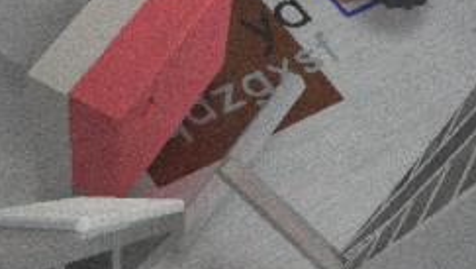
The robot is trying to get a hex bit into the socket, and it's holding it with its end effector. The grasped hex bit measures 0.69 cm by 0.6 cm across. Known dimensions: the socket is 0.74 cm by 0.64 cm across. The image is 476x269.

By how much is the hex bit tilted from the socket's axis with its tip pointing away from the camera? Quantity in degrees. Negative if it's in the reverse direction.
-10
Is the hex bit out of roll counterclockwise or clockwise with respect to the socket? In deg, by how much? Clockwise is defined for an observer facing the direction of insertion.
Can't tell exactly from this view: probably between 26 degrees clockwise and 7 degrees counterclockwise. I'd look again from closer, or from another side.
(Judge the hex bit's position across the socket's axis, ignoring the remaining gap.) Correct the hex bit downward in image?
No
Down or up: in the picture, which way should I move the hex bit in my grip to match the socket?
up
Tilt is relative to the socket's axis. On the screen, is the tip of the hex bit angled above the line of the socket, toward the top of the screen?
Yes
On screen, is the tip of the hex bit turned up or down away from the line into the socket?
up
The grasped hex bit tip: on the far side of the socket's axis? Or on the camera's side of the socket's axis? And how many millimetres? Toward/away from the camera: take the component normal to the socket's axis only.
far side, 4.8 mm
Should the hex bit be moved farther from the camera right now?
No
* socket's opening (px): [148, 108]
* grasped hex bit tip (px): [224, 162]
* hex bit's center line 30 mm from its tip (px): [312, 245]
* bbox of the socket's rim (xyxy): [141, 96, 154, 121]
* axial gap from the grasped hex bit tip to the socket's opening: 22.4 mm
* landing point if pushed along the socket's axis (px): [147, 122]
